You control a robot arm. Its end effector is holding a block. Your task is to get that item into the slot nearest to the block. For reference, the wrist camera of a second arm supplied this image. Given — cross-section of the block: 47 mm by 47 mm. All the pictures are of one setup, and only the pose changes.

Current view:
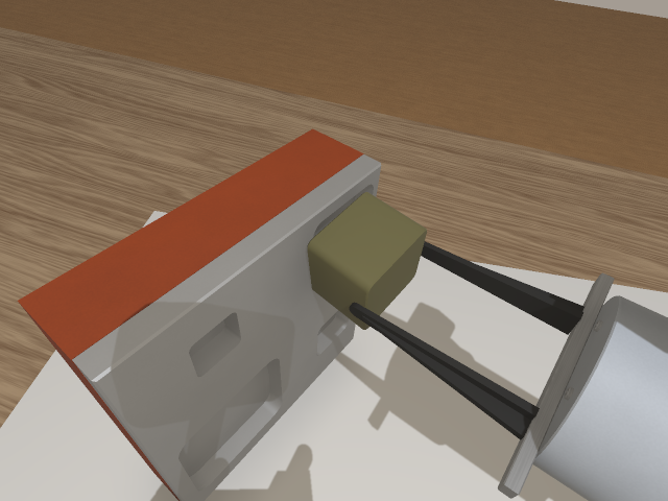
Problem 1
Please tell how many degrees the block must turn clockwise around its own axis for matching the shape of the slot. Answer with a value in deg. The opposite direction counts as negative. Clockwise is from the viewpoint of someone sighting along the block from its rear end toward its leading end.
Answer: 9
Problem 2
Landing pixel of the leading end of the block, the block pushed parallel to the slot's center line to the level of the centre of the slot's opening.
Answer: (335, 240)

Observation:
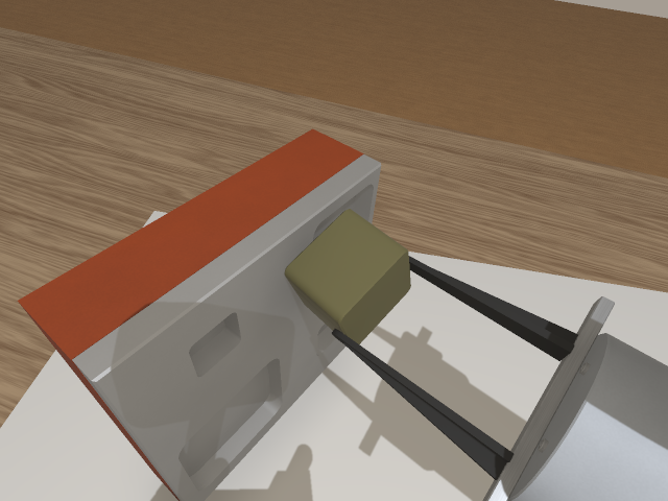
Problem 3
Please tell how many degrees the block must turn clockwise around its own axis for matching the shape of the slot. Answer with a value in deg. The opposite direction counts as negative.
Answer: 20
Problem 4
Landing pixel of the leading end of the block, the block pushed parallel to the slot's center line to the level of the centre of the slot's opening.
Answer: (321, 255)

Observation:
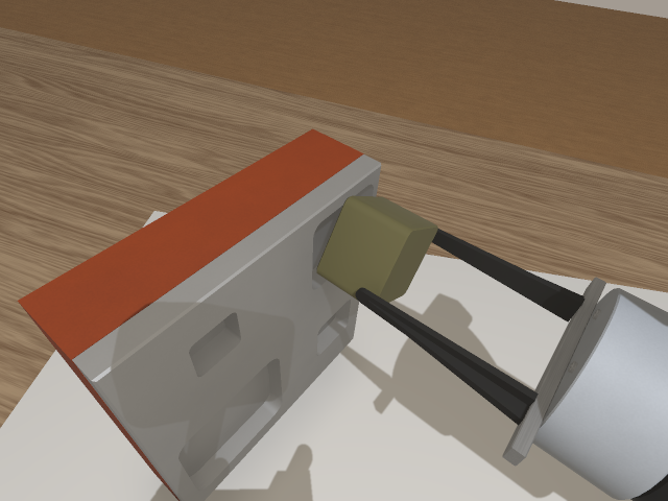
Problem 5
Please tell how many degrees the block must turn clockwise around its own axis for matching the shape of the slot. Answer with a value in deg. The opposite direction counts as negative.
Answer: -32
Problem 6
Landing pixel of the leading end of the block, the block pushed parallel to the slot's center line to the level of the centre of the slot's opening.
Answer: (350, 233)

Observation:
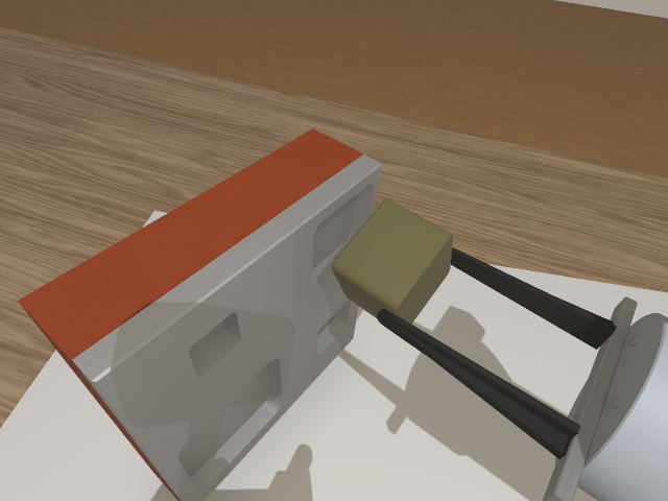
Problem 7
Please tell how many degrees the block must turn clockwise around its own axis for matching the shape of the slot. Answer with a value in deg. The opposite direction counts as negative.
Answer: 23
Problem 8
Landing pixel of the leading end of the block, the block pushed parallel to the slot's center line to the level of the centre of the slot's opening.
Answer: (341, 236)

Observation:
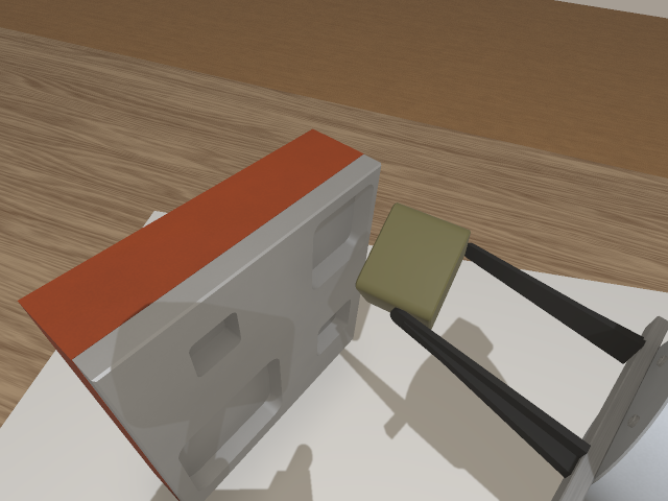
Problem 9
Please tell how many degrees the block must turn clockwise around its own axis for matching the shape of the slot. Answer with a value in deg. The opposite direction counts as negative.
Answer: 31
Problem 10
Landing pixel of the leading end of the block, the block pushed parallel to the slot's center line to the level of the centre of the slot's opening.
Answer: (342, 232)
